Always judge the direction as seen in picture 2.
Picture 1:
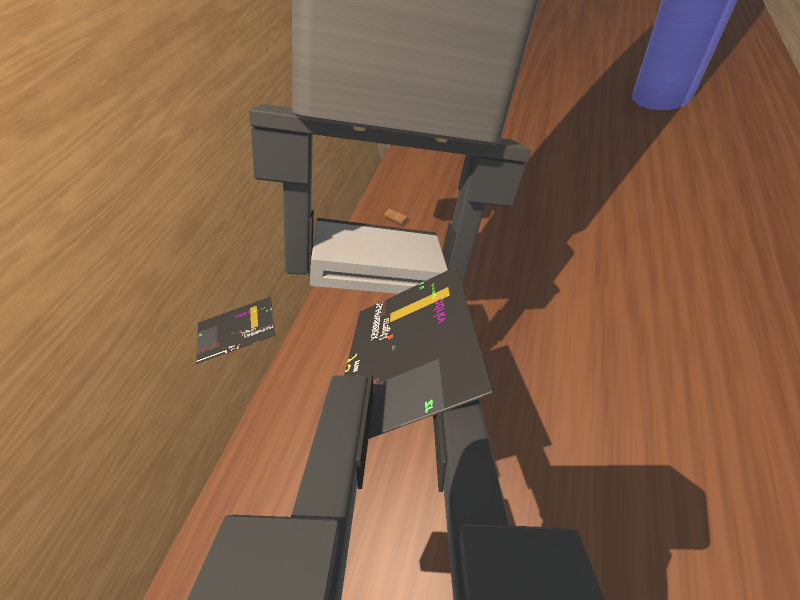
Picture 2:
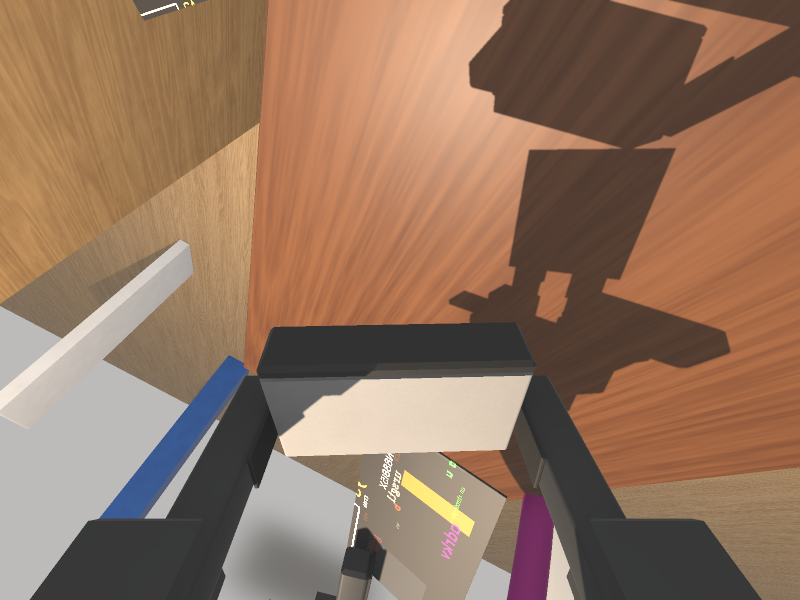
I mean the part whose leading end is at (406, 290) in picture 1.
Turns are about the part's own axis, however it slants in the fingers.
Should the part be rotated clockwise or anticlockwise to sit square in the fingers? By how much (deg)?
29.3° anticlockwise
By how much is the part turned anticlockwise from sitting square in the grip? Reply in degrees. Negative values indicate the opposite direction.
-29.3
